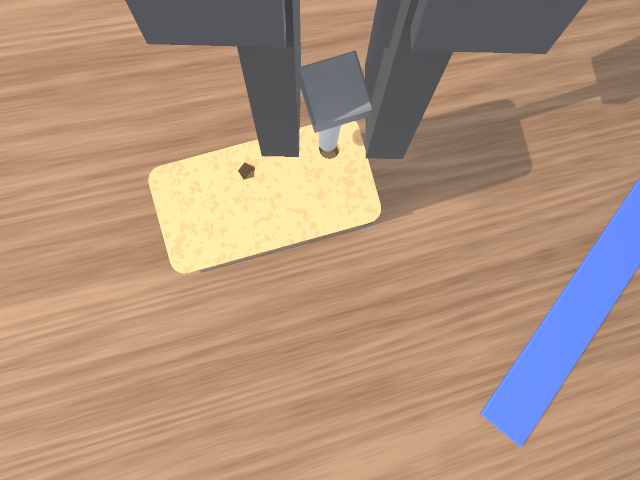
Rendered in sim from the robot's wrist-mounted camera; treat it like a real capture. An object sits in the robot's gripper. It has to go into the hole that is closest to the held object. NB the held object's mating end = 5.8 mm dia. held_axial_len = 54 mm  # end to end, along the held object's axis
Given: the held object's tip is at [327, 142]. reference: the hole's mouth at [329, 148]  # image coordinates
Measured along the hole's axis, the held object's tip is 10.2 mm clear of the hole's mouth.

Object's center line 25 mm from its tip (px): [330, 122]
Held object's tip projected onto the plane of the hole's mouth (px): [326, 148]
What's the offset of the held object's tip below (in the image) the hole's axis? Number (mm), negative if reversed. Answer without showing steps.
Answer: 0.0
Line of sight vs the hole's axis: 11°
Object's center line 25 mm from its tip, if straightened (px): [330, 122]
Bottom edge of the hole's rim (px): [329, 158]
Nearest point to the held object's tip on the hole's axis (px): [330, 142]
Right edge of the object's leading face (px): [337, 142]
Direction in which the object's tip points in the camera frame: [-0.02, 0.03, 1.00]
